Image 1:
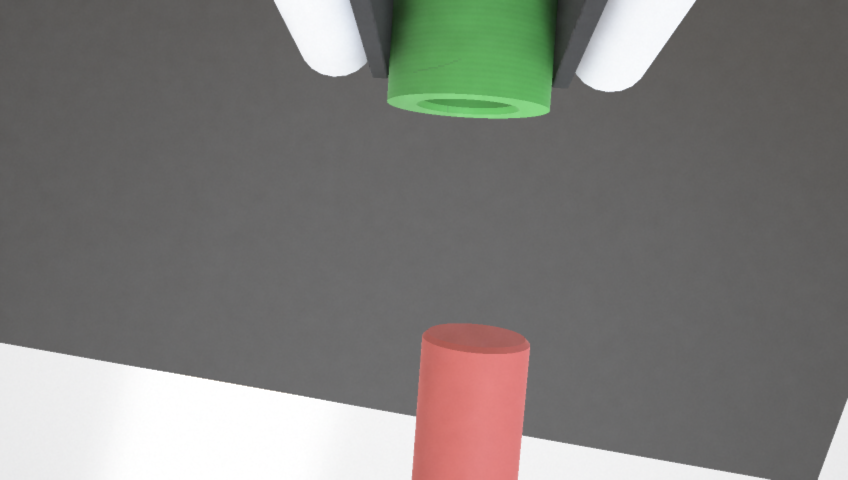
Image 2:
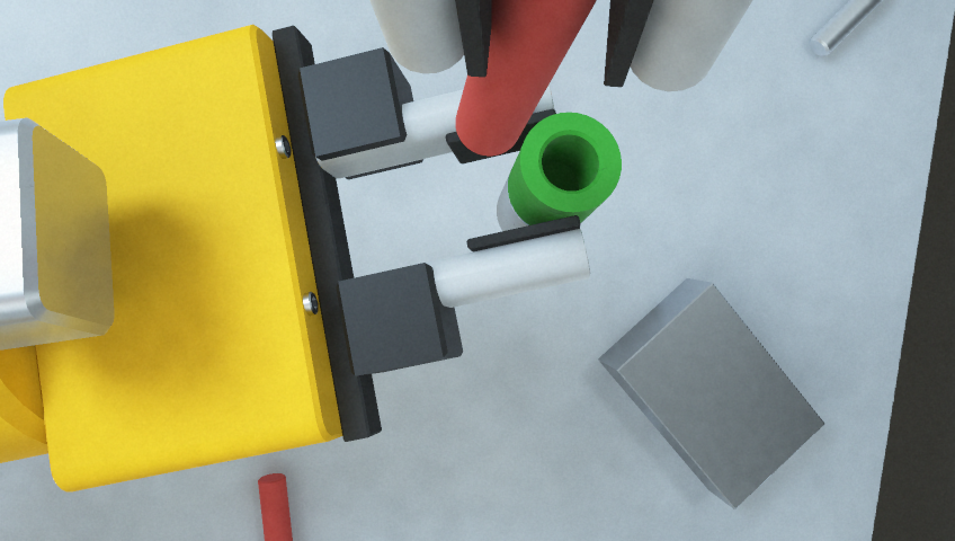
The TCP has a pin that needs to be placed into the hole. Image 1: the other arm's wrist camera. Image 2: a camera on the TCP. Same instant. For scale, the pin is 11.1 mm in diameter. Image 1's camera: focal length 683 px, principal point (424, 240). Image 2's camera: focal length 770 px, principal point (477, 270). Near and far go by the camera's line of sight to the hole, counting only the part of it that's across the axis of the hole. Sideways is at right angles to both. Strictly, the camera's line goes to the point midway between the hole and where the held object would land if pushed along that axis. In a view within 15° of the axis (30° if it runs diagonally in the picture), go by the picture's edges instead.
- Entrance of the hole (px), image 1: (467, 107)
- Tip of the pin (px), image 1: (476, 334)
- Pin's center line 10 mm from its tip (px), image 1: (468, 428)
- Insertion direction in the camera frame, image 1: [0.06, -1.00, -0.06]
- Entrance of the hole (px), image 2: (571, 161)
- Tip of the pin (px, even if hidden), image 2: (487, 124)
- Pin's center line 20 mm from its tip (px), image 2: (506, 79)
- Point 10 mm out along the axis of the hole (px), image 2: (581, 147)
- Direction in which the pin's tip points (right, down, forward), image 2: [-0.12, 0.13, 0.98]
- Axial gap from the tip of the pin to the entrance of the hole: 26 mm
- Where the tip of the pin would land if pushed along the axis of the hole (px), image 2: (476, 166)
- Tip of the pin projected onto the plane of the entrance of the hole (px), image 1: (493, 81)
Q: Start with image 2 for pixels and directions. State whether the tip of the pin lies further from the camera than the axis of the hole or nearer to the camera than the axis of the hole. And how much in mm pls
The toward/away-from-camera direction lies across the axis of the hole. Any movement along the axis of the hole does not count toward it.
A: 10 mm nearer
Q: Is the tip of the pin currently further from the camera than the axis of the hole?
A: No
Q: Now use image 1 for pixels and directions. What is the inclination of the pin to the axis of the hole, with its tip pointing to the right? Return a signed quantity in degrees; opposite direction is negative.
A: +1
